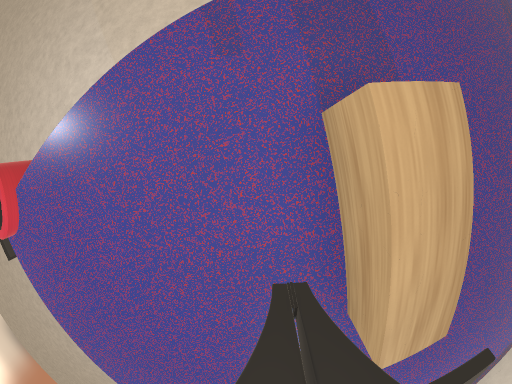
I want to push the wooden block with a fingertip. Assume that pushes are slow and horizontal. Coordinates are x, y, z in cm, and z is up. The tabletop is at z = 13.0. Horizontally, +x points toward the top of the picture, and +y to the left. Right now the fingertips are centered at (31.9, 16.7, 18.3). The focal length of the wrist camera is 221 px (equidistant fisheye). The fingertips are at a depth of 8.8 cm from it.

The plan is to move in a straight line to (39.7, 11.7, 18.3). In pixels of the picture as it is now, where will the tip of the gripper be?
(405, 106)

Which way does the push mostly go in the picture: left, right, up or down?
up

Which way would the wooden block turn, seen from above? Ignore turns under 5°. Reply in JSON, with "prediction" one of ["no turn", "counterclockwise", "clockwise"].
{"prediction": "clockwise"}
